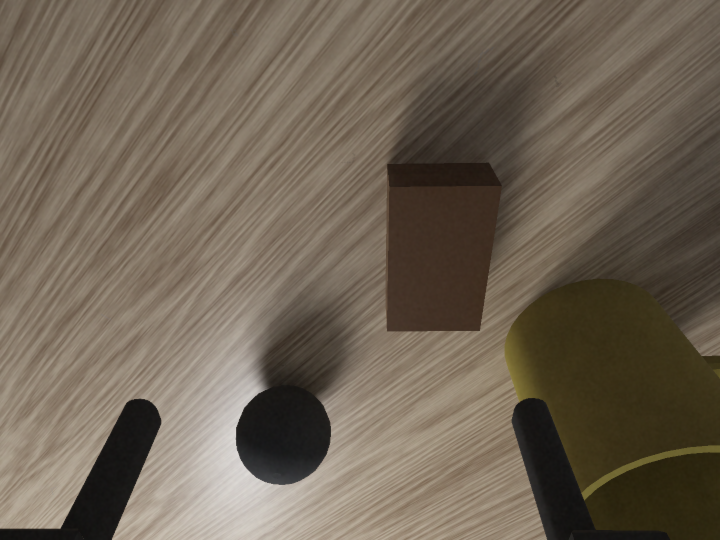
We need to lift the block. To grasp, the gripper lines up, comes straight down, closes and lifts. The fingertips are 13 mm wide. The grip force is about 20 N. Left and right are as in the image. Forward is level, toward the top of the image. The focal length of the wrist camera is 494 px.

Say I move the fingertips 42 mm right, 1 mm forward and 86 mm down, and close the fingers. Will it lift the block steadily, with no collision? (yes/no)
yes
